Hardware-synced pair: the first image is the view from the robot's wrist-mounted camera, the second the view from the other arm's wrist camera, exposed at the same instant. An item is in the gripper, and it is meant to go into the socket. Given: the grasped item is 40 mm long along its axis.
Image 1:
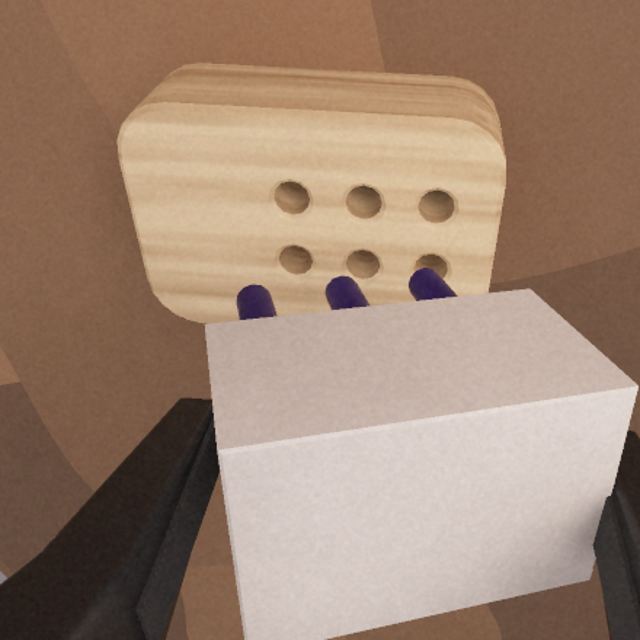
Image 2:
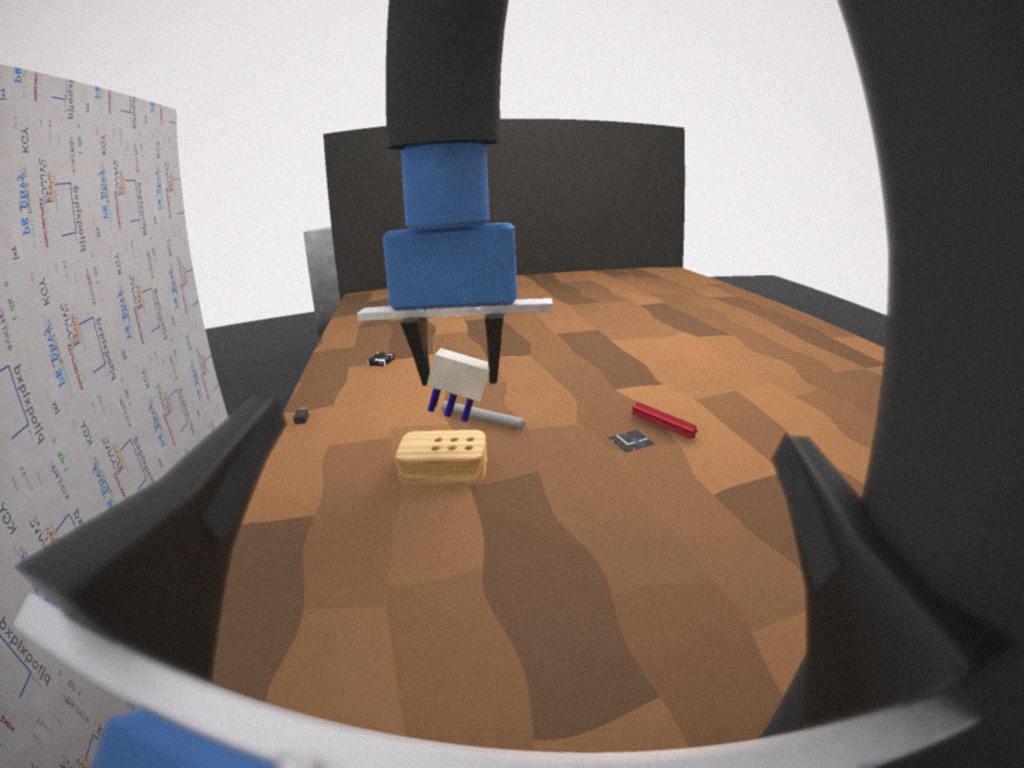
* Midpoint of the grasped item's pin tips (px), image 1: [342, 330]
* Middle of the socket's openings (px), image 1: [362, 236]
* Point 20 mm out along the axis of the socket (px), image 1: [350, 305]
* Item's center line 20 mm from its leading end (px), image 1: [379, 407]
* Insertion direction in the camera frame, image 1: [0.08, -0.65, 0.76]
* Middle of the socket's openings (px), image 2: [452, 443]
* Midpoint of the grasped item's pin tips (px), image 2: [448, 413]
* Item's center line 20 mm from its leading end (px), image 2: [456, 386]
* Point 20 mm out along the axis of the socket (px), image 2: [450, 419]
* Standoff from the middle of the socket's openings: 25.0 mm
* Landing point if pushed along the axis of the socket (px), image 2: [452, 444]
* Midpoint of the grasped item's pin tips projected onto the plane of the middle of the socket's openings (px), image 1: [359, 240]

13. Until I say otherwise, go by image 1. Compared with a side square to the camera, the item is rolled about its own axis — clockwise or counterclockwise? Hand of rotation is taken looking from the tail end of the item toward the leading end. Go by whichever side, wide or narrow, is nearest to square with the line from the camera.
Clockwise

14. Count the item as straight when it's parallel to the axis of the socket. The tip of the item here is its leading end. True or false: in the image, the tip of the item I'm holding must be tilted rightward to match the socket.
True

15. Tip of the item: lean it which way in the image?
Right

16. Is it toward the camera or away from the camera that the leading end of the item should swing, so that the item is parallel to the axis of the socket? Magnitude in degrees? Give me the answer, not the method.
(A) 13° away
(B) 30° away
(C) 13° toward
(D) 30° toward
C

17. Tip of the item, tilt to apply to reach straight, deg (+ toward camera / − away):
13°

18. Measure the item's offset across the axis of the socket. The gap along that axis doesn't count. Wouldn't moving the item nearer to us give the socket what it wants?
Yes

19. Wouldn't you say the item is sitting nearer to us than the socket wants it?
No

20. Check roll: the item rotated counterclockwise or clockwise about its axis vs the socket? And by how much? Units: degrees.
0°

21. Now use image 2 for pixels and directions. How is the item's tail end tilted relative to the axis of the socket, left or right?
Right
